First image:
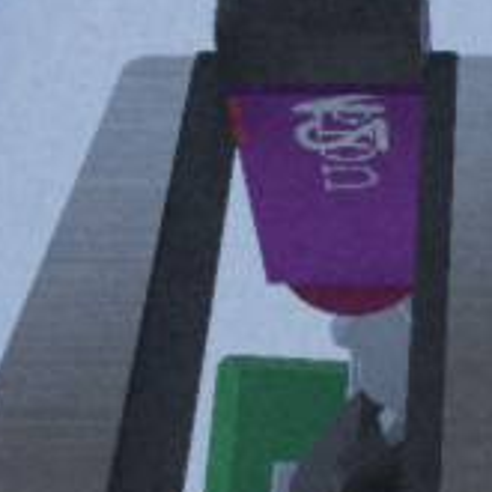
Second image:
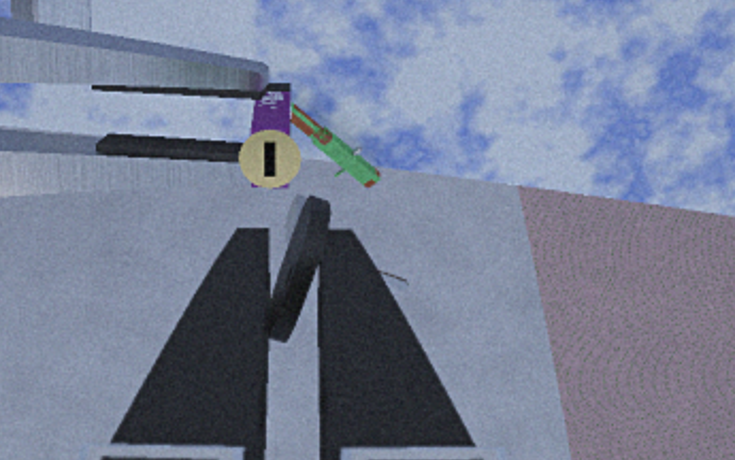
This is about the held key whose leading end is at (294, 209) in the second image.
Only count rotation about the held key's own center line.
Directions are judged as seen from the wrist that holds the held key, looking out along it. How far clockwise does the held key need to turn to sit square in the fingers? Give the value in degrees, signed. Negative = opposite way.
-19
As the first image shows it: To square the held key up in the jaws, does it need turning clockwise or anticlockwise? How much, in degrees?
19° clockwise
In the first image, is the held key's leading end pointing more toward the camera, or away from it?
toward
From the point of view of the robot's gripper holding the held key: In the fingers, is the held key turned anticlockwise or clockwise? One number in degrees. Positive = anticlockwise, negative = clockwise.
-19
